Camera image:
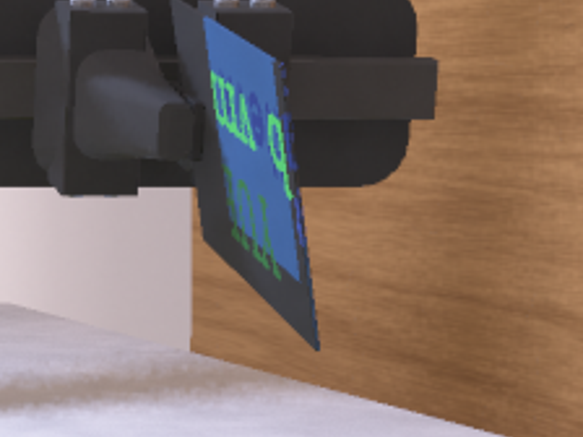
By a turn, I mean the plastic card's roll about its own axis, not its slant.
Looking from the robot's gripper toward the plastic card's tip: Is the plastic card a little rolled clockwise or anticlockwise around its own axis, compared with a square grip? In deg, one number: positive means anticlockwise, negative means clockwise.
-10.7
